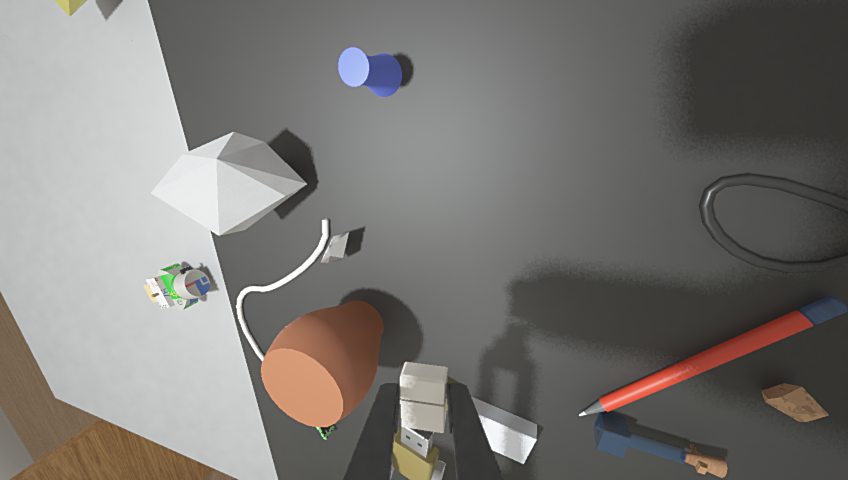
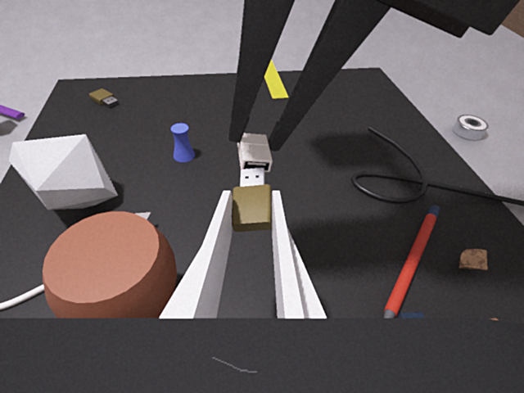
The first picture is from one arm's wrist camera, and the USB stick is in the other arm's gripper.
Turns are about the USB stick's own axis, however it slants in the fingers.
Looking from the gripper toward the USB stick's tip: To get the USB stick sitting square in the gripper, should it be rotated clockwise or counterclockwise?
clockwise
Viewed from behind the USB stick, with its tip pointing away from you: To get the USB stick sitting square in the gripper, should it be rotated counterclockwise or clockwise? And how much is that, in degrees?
8 degrees clockwise
